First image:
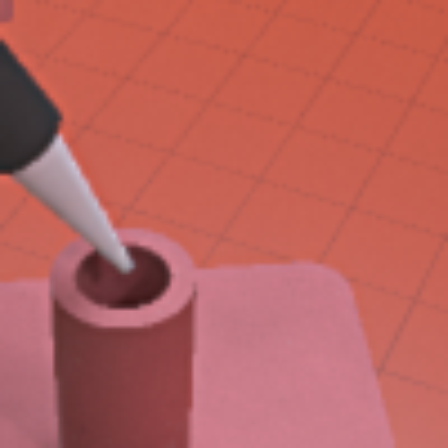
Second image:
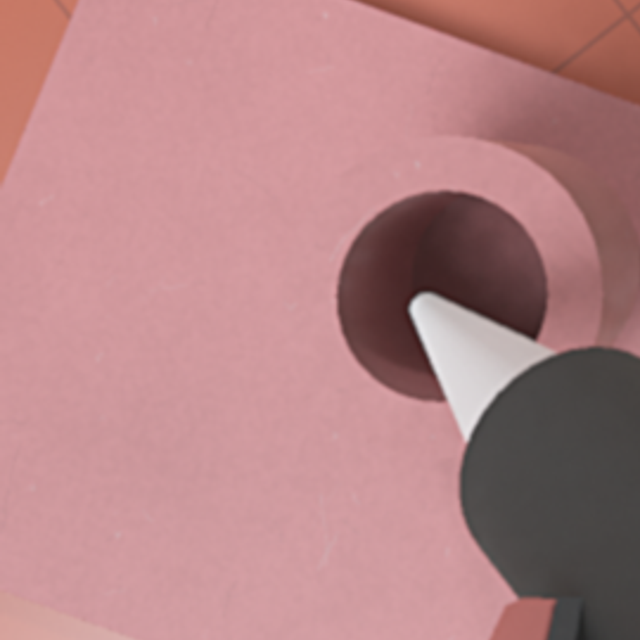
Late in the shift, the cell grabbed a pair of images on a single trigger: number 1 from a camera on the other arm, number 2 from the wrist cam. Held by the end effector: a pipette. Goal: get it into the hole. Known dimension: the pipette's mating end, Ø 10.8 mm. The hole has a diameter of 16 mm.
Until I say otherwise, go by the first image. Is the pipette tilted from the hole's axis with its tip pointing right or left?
Right

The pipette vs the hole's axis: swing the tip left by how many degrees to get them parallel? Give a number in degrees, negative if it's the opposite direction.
+32

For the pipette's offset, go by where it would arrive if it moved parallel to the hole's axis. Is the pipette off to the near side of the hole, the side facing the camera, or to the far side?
far

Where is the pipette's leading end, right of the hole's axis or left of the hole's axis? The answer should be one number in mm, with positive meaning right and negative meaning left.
+0.7

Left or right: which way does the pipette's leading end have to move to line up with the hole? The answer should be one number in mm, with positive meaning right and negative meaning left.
-0.7

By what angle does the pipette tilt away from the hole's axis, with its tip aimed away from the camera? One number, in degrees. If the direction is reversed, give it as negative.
-2

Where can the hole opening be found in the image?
(123, 276)

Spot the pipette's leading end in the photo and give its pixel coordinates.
(126, 267)

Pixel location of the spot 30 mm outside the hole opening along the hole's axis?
(121, 130)

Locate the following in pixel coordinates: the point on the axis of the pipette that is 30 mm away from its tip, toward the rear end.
(23, 142)

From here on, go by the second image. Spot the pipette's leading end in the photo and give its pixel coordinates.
(425, 307)

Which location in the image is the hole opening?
(442, 295)

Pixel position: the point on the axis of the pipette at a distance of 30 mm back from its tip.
(573, 459)

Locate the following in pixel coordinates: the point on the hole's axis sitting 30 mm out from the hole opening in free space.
(352, 329)

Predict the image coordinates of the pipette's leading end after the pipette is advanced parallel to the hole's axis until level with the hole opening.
(427, 306)

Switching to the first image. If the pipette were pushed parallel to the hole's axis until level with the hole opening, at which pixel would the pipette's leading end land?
(127, 270)

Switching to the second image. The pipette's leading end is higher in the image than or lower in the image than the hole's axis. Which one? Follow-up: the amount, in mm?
Lower, 0.8 mm

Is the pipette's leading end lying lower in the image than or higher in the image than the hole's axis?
Lower

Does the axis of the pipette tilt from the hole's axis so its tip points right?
No

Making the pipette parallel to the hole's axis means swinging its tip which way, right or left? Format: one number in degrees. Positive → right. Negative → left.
+28
